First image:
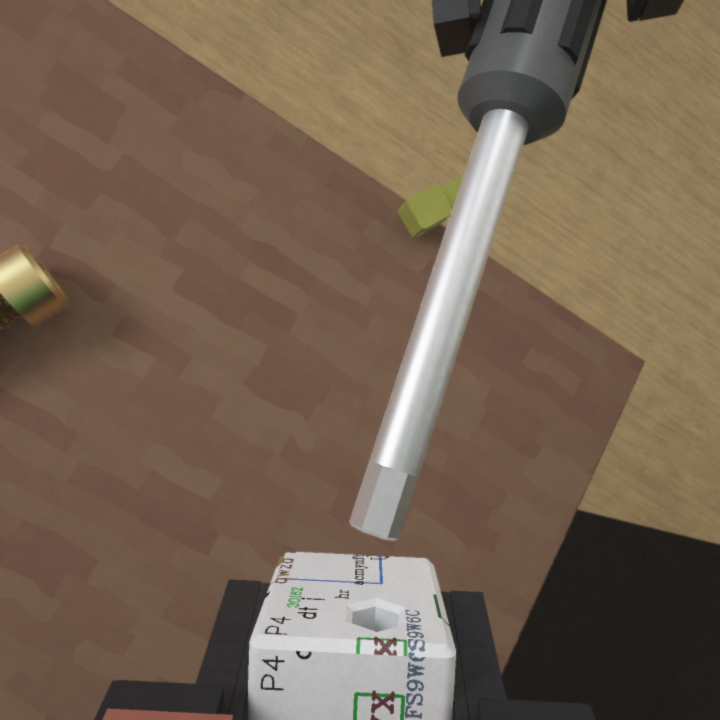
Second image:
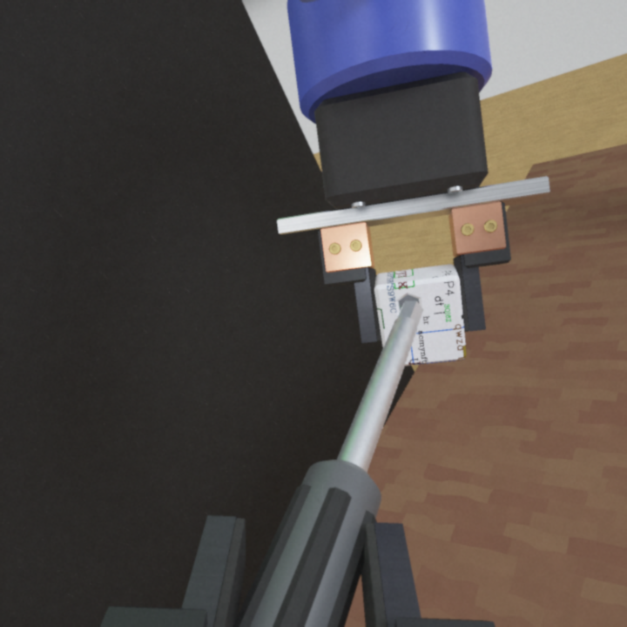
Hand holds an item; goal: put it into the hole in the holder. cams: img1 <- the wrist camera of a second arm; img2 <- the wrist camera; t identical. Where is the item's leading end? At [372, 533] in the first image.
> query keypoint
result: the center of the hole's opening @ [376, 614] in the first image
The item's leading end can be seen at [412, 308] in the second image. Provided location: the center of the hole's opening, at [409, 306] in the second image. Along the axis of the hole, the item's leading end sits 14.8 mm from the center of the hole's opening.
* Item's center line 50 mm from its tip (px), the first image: [470, 232]
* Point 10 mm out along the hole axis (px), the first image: [379, 553]
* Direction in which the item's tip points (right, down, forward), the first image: [-0.32, 0.93, -0.16]
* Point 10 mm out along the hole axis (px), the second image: [409, 316]
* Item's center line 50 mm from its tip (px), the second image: [371, 415]
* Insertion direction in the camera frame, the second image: [0.14, -0.36, 0.92]
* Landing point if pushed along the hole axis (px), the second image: [411, 294]
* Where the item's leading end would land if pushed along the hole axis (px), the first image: [368, 628]
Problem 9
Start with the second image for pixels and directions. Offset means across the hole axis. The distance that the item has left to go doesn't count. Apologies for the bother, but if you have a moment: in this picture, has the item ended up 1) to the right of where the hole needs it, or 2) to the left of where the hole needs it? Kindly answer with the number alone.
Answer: 1
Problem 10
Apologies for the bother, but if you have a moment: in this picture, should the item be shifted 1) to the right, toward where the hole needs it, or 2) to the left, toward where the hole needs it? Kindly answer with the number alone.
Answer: 2
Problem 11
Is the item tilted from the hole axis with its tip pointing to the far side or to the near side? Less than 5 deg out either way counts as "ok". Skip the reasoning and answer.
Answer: Near side
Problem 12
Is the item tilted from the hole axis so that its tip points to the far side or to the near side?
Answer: Near side
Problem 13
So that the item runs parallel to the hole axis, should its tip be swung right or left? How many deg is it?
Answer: Left, 15 deg
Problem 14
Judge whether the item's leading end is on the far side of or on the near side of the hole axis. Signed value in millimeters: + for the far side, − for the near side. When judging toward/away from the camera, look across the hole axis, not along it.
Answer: -4.6
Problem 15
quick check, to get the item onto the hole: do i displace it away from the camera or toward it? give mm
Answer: away from the camera, 4.6 mm
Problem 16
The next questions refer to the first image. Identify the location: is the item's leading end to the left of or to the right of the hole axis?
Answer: Left
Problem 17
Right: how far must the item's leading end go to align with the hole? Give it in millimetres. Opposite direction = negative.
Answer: 1.1
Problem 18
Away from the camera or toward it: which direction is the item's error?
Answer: Toward the camera.
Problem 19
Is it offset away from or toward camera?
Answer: Toward
